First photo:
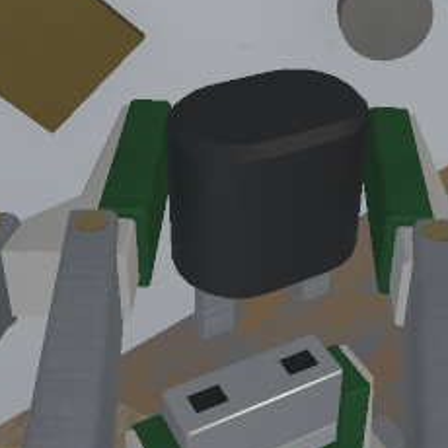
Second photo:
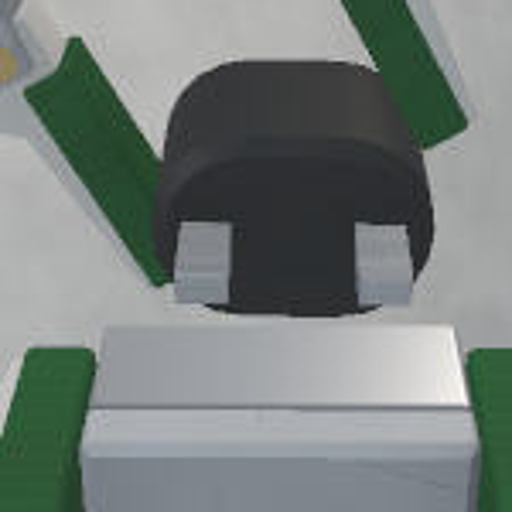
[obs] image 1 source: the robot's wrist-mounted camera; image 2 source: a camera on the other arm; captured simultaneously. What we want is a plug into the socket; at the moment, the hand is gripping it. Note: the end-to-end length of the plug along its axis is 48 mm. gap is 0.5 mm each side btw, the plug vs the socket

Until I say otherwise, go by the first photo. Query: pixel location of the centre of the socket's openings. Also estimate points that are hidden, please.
(254, 379)

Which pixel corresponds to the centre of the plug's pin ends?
(263, 310)

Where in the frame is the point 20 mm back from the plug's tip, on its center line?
(266, 232)

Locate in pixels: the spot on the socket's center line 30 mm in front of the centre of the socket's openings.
(257, 272)

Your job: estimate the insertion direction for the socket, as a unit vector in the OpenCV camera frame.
[-0.04, 0.84, 0.54]

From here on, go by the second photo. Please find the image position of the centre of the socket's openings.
(280, 378)

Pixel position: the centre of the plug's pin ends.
(293, 291)

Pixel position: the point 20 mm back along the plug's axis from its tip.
(292, 220)

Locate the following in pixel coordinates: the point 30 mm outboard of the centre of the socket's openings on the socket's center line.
(281, 256)

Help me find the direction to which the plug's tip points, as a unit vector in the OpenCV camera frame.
[-0.01, 0.54, -0.84]

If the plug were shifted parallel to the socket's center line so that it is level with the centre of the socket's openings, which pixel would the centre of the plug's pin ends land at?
(294, 374)

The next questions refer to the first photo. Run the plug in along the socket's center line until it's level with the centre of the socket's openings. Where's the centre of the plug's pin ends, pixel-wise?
(261, 378)

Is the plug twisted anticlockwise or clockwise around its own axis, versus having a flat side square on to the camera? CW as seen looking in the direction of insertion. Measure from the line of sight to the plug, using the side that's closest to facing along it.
anticlockwise

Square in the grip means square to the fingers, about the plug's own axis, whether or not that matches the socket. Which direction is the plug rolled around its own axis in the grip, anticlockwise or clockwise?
anticlockwise

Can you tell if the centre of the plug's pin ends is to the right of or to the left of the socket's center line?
right
